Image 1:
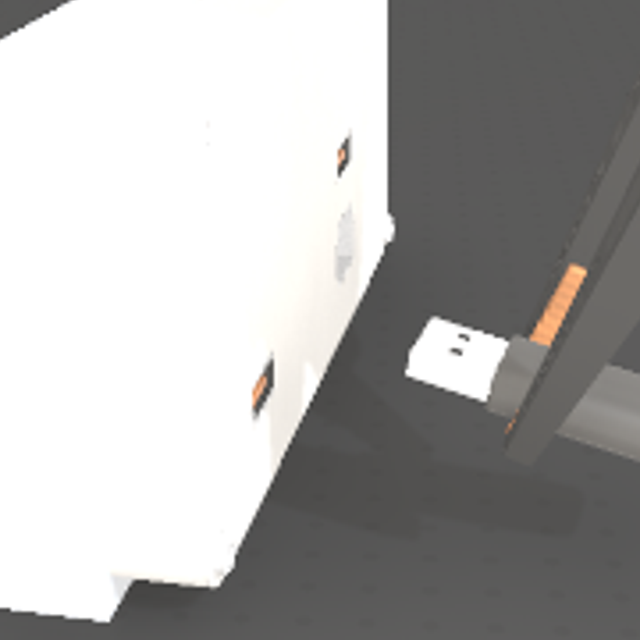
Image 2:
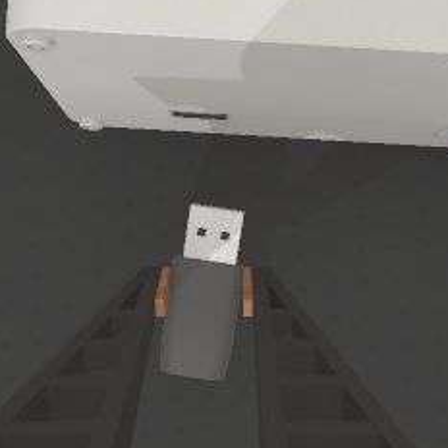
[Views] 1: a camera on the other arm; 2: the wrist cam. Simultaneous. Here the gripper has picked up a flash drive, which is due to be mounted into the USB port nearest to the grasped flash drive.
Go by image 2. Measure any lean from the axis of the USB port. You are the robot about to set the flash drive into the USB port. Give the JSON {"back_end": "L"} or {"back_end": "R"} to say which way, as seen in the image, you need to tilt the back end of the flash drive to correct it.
{"back_end": "R"}
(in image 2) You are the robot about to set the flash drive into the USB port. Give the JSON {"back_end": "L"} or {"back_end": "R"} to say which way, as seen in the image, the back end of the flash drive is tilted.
{"back_end": "L"}
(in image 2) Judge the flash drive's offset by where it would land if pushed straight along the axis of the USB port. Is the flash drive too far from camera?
No
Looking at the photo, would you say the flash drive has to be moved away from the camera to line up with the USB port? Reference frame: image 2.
Yes
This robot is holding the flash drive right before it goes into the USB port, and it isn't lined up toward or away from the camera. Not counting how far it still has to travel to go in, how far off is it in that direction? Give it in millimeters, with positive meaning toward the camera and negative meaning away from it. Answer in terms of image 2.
+6.2 mm
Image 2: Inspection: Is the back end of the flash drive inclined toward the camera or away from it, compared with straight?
The back end is inclined 14° away from the camera.
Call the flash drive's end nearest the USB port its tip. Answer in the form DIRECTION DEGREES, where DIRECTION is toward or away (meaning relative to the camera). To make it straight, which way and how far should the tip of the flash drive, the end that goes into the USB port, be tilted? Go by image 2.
away 14
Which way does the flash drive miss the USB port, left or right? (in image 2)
right
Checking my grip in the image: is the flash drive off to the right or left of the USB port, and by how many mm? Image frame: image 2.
Right, 5.3 mm
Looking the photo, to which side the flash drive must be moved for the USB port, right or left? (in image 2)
Left
